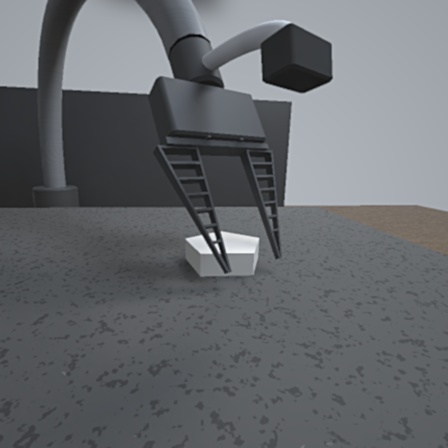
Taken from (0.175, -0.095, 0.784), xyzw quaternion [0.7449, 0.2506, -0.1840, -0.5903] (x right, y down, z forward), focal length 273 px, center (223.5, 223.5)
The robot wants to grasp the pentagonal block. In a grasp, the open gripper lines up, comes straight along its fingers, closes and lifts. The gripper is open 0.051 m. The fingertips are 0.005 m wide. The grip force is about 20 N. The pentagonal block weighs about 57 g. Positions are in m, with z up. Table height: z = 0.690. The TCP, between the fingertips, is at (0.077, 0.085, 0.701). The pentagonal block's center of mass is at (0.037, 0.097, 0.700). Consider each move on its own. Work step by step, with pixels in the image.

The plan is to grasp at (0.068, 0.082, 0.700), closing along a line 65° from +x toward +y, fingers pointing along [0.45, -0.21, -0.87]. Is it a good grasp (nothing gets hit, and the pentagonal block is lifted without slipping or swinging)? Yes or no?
Open fingertips: (215, 270) and (269, 260)
Their height above the table: 0.010 m
Way in: clear.
The fingers overlap it by 0.012 m from their tips.
They meet a corner or a slope.
That's too steep for friction to hold.
Answer: No

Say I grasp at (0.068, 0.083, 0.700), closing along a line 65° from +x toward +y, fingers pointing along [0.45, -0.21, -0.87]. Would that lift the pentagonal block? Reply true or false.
Open fingertips: (216, 270) and (269, 259)
Their height above the table: 0.010 m
Way in: clear.
The fingers overlap it by 0.012 m from their tips.
They meet a corner or a slope.
That's too steep for friction to hold.
Answer: false

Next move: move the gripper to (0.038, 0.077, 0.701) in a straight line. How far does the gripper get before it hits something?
Path of the gripper's tip: (255, 265) to (211, 257)
Height above the table: 0.011 m to 0.011 m
After 0.013 m, a finger hits the pentagonal block at (256, 244).
Answer: About 0.013 m
